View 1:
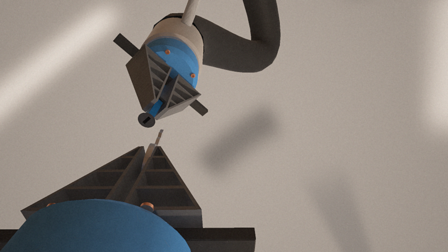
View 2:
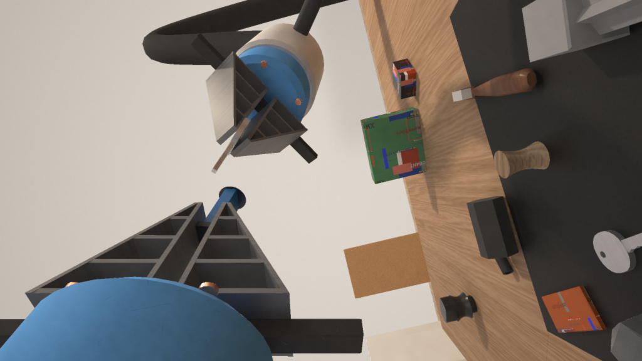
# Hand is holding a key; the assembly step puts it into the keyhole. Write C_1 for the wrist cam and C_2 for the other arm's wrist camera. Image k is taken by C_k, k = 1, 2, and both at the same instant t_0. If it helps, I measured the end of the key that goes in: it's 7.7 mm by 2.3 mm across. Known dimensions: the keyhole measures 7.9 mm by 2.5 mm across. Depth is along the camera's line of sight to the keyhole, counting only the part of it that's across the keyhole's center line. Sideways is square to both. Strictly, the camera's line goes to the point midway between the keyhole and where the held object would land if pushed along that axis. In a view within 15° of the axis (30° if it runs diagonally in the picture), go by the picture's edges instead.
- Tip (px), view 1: (162, 130)
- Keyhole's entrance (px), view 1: (146, 120)
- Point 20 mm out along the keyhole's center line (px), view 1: (137, 134)
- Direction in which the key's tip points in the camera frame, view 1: [0.00, -0.50, 0.87]
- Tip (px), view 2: (213, 170)
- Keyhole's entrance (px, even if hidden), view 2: (232, 198)
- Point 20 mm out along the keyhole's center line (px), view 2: (245, 177)
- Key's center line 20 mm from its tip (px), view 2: (227, 151)
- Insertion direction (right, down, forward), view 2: [-0.12, 0.51, -0.85]
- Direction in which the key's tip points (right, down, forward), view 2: [-0.11, 0.56, -0.82]
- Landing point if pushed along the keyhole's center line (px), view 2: (206, 181)
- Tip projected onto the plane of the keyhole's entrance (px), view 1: (165, 123)

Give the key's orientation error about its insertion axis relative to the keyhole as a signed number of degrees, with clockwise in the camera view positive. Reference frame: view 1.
-34°

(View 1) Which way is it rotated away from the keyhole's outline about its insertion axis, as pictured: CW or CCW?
CCW

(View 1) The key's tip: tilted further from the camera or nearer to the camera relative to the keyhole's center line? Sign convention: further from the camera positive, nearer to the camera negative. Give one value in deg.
3

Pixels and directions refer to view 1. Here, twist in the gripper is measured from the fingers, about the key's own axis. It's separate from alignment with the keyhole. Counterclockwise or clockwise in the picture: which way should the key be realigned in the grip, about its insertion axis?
counterclockwise

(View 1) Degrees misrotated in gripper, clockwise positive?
+15°

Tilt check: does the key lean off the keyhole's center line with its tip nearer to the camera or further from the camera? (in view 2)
Further

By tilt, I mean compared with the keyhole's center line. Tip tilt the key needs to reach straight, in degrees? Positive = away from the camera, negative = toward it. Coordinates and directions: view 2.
-2°
